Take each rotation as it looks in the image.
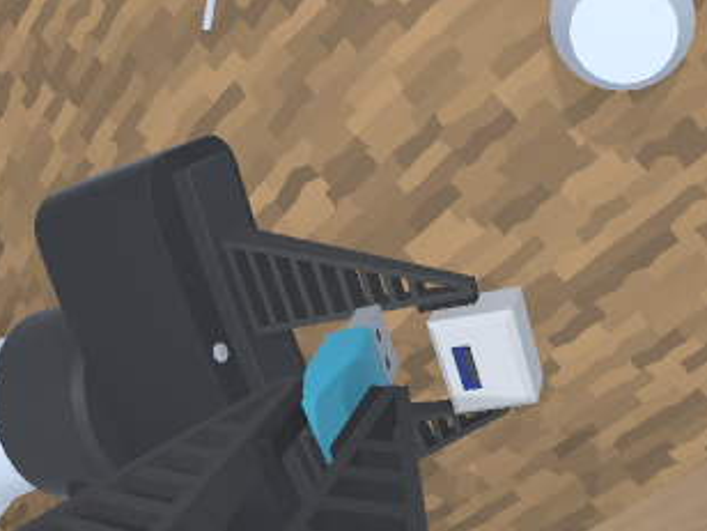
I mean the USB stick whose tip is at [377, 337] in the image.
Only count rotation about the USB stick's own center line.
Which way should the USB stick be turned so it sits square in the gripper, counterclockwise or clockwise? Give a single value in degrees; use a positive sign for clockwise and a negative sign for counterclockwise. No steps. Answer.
11
